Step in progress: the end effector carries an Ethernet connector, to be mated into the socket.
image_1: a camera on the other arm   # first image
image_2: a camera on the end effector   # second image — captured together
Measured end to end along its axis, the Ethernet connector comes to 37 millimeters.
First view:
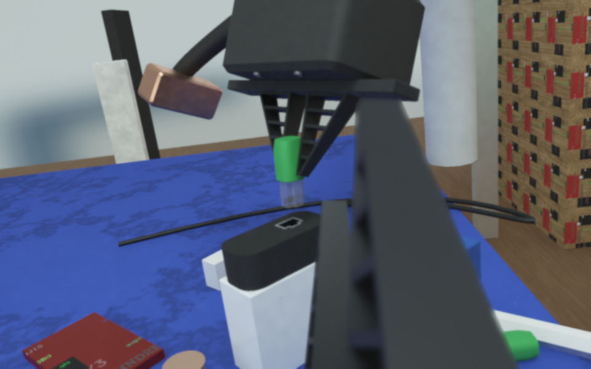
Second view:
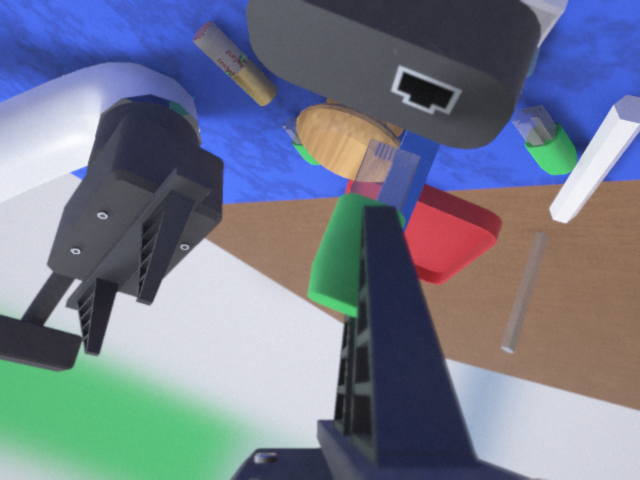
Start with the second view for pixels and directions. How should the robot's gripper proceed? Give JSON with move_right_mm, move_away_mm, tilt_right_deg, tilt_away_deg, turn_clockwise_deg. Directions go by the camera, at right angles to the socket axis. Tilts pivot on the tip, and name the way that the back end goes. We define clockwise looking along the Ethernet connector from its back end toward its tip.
{"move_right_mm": 0.9, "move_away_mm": -7.6, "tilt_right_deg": -3, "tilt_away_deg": 0, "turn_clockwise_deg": 0}
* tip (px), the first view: (293, 204)
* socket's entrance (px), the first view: (289, 223)
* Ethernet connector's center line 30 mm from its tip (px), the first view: (288, 151)
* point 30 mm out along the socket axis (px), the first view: (282, 173)
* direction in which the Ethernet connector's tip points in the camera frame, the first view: [0.09, 0.96, 0.28]
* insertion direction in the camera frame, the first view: [0.13, 0.94, 0.30]
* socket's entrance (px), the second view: (425, 90)
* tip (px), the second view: (393, 153)
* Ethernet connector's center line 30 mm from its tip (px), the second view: (348, 273)
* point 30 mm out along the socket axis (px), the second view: (374, 206)
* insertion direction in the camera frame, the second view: [0.40, -0.87, 0.29]
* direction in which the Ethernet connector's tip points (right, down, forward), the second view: [0.36, -0.89, 0.29]
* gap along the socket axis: 13.0 mm
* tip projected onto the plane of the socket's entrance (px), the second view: (413, 108)
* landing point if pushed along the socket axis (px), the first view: (296, 226)
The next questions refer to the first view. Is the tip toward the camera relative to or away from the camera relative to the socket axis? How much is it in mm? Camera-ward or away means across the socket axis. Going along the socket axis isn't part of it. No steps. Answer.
toward, 6.6 mm
